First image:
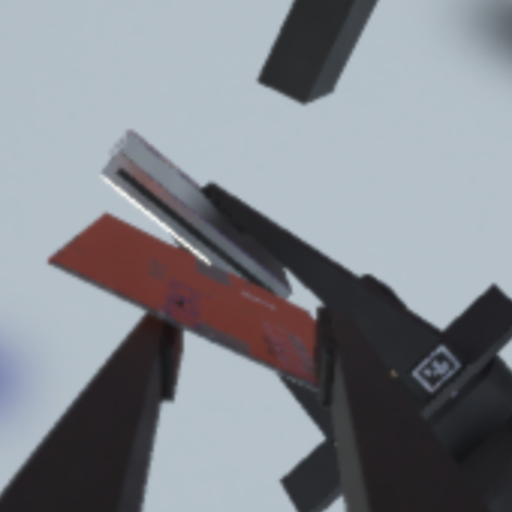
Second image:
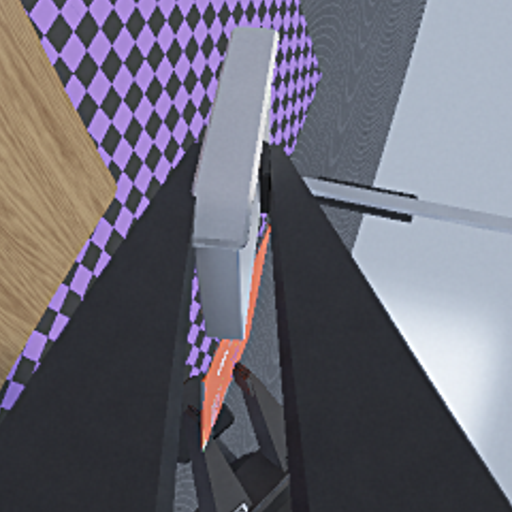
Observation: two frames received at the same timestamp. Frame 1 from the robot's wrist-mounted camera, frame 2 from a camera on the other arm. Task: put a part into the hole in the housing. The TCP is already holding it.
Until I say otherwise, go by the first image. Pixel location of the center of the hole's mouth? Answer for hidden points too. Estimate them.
[197, 234]
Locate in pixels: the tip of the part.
[207, 263]
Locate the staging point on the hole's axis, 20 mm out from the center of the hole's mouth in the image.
[197, 253]
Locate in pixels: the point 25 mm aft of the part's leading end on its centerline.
[209, 279]
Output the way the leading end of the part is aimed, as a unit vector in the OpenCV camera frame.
[-0.19, -0.18, 0.96]
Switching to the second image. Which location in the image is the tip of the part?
[238, 297]
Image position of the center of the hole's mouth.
[241, 229]
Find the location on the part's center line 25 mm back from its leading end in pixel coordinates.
[233, 332]
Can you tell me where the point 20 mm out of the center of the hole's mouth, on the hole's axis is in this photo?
[242, 274]
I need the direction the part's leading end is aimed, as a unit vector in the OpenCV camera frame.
[0.15, -0.63, -0.76]
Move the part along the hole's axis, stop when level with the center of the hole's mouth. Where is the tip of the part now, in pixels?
[235, 235]
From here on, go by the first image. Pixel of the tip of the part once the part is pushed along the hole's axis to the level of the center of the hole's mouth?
[206, 236]
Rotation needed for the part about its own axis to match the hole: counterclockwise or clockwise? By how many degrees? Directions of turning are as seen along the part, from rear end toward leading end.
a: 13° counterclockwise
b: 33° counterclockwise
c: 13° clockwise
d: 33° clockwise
c
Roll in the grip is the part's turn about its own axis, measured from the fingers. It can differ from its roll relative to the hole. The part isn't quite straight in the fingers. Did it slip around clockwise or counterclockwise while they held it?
It slipped around clockwise, 24 degrees.
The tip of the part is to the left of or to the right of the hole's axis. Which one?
Right
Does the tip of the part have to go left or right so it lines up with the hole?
Left
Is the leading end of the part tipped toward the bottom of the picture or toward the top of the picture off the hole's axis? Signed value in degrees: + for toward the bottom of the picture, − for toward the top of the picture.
7
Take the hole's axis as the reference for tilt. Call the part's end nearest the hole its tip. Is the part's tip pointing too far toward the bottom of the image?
Yes
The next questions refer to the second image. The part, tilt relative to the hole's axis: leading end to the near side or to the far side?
Near side
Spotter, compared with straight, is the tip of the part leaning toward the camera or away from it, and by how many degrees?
Toward the camera, 5°
